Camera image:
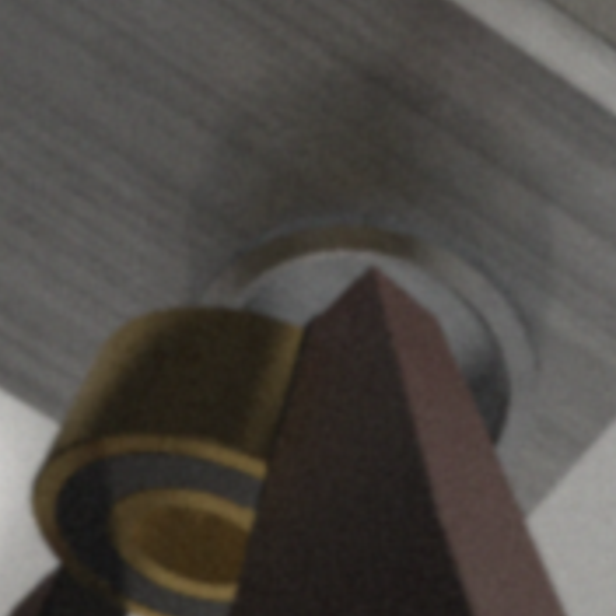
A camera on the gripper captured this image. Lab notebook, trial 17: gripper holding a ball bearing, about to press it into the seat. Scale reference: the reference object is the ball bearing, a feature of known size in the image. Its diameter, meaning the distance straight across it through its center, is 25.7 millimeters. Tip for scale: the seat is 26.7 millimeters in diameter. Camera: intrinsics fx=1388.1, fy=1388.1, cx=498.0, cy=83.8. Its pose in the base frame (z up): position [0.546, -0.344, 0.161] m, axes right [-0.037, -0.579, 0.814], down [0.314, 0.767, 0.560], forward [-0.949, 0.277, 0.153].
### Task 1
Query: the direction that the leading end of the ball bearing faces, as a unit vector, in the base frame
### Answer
[-0.94, -0.33, -0.10]
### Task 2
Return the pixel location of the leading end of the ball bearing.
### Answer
[245, 418]
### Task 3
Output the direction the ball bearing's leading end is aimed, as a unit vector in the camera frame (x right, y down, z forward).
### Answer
[0.15, -0.60, 0.78]
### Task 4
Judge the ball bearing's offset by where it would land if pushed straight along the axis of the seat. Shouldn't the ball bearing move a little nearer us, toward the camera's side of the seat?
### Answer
No
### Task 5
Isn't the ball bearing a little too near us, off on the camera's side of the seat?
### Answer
Yes
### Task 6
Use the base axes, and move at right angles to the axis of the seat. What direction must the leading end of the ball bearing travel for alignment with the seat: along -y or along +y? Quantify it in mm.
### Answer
4 mm +y
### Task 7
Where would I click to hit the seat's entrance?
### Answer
[358, 386]
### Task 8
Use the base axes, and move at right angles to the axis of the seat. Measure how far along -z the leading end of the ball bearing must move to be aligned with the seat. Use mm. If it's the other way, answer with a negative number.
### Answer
-10
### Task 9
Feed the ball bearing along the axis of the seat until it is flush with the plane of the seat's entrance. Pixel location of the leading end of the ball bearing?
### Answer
[294, 300]
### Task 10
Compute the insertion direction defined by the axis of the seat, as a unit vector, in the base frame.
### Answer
[-1.00, -0.06, 0.00]
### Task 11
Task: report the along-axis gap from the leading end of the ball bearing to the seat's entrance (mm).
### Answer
19
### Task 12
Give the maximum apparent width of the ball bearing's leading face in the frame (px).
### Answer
322
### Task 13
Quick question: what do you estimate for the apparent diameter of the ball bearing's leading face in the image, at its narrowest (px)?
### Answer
195
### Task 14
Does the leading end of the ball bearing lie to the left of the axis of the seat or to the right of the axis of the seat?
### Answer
left
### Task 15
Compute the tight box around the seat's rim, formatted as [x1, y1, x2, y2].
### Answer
[220, 261, 498, 503]
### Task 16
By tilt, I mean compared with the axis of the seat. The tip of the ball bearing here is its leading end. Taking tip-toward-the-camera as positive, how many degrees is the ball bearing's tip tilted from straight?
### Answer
17 degrees
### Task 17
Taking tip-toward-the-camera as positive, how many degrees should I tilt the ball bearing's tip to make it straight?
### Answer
-17 degrees
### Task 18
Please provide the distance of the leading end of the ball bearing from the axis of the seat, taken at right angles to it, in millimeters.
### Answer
11
